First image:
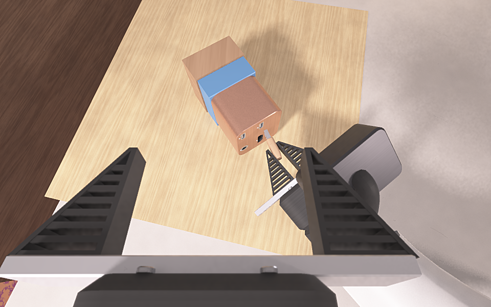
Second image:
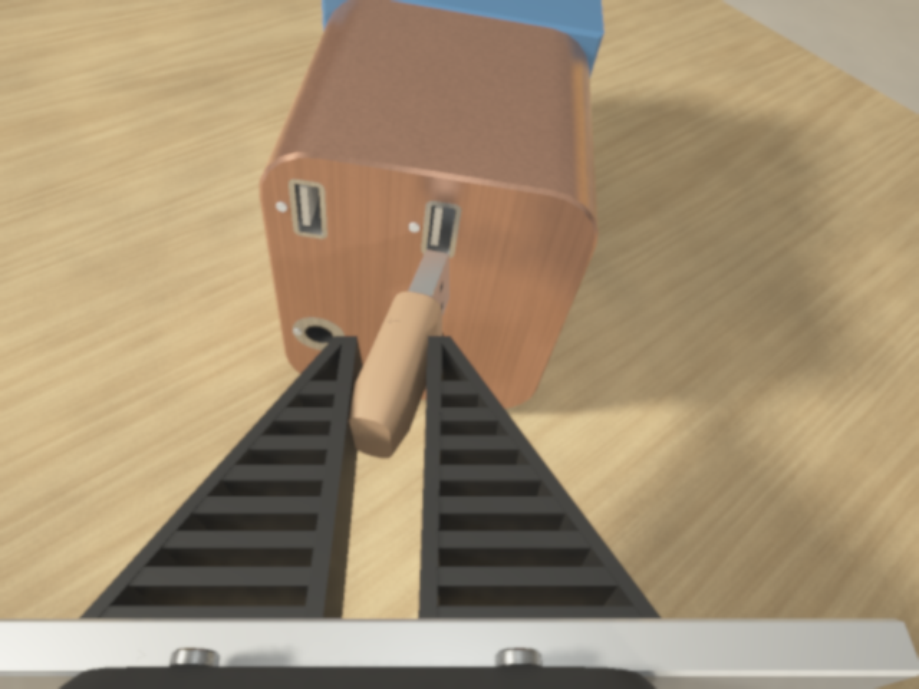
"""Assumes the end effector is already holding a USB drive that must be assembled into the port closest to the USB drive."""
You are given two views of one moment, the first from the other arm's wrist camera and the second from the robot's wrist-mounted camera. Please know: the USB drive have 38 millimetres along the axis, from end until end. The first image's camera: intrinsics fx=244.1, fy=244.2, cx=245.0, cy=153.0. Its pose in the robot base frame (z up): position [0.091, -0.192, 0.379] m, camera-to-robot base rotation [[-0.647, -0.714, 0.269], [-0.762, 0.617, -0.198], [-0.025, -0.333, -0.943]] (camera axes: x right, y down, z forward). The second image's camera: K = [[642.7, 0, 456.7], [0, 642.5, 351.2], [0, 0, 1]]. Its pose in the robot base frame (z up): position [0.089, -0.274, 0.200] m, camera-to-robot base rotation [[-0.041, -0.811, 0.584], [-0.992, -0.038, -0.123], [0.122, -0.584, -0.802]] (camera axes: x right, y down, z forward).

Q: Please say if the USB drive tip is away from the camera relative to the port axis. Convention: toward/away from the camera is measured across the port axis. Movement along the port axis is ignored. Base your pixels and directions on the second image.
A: yes
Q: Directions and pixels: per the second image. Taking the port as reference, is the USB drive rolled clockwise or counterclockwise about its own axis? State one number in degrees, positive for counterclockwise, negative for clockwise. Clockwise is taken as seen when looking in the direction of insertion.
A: 7
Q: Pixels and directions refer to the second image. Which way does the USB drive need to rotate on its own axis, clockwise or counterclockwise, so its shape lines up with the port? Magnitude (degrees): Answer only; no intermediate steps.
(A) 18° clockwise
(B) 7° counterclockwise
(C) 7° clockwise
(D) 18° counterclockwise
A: C
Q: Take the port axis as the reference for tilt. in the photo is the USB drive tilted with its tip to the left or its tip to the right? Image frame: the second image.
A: right
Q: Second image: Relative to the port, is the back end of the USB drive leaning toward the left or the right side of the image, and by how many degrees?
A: Toward the left side, 10 degrees
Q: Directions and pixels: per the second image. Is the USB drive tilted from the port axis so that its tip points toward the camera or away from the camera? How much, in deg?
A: away, 1°
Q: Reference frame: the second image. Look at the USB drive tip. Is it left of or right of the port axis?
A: right
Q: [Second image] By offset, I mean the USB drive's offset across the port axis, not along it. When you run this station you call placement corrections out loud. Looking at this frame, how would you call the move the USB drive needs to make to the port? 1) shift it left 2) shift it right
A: 1
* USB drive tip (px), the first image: (265, 131)
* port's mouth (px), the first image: (261, 125)
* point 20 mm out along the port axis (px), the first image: (270, 138)
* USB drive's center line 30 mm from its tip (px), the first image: (276, 153)
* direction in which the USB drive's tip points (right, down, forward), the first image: [-0.38, -0.86, 0.33]
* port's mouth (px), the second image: (440, 230)
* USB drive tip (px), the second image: (438, 274)
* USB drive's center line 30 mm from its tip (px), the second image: (387, 399)
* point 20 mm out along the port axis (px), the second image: (428, 308)
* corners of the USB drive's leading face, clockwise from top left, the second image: (426, 248), (449, 253), (449, 298), (427, 294)
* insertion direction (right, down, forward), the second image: [0.09, -0.80, 0.60]
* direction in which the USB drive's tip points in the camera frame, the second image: [0.26, -0.75, 0.61]
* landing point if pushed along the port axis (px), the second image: (442, 244)
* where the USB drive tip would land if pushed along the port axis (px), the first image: (261, 126)
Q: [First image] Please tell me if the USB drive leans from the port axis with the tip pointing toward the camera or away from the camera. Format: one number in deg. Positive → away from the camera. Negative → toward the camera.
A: 4
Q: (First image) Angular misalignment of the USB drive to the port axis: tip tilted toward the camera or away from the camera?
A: away
